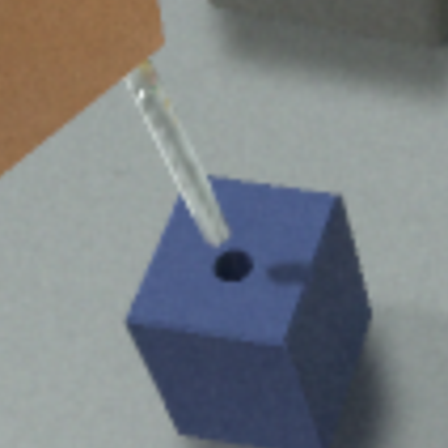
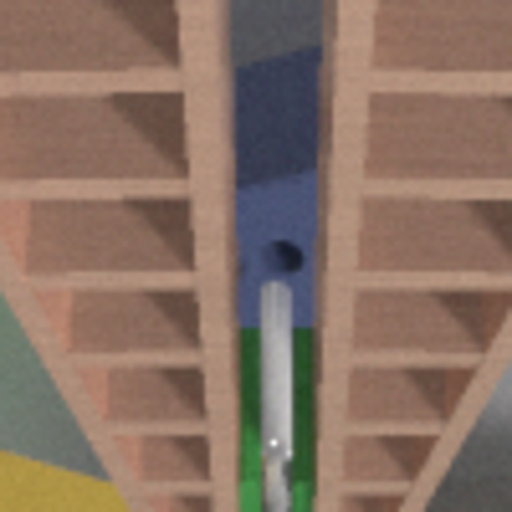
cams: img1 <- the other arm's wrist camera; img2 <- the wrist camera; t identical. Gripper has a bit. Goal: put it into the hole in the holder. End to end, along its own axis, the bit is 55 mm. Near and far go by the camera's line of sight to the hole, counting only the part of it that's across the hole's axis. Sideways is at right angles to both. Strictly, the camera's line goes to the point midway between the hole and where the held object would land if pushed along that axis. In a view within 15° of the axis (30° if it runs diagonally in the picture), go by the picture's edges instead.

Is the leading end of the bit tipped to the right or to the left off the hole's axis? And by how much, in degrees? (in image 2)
Left, 6°

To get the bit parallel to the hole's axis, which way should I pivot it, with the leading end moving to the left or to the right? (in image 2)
Right

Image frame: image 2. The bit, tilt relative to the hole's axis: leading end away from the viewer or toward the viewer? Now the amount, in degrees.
Away, 1°

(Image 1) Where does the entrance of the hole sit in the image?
(233, 266)

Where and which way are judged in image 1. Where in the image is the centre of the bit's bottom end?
(218, 236)

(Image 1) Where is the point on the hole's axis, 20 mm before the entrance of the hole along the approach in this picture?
(194, 158)

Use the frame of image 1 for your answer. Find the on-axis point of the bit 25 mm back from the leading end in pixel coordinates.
(143, 82)

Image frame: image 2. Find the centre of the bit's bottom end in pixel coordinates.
(275, 291)

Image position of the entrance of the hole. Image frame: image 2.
(281, 257)

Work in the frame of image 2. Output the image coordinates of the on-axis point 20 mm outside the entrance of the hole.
(261, 379)

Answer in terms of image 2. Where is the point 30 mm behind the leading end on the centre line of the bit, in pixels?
(275, 492)

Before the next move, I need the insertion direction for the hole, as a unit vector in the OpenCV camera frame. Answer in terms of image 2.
[0.11, -0.77, 0.63]

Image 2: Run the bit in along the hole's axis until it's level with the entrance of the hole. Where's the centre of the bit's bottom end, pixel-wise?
(281, 253)

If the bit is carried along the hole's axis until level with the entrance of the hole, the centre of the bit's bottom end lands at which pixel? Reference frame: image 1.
(230, 269)
